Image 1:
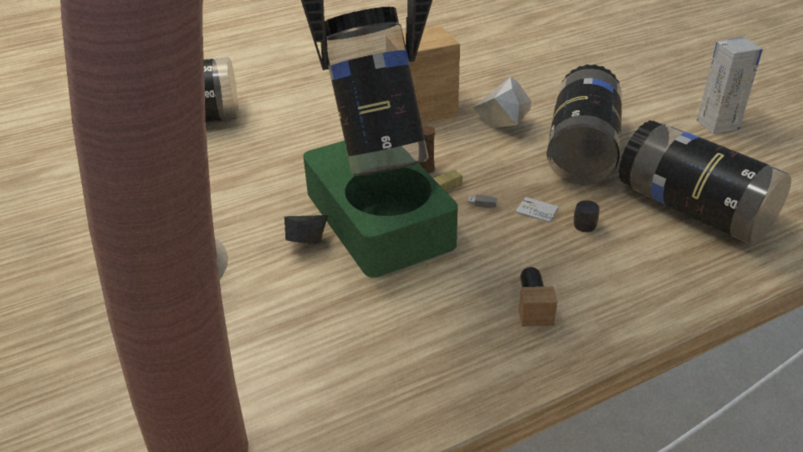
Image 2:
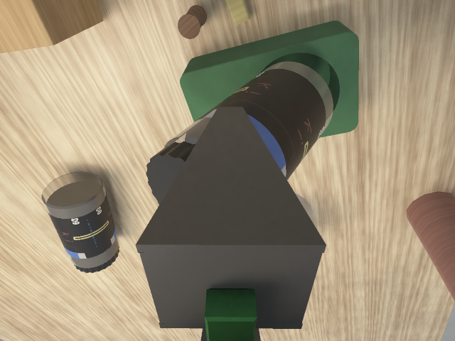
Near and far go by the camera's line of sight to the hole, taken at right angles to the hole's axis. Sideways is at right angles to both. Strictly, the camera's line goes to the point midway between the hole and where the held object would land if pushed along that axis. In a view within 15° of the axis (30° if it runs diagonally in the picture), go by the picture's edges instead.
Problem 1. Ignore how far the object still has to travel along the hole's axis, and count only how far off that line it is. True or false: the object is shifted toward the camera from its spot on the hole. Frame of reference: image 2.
True

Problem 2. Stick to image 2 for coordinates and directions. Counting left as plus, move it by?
-3.0 mm

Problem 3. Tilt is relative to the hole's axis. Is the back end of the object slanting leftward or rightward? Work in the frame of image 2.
It slants leftward.

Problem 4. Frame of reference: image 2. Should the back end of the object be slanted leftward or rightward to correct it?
It should be slanted rightward.
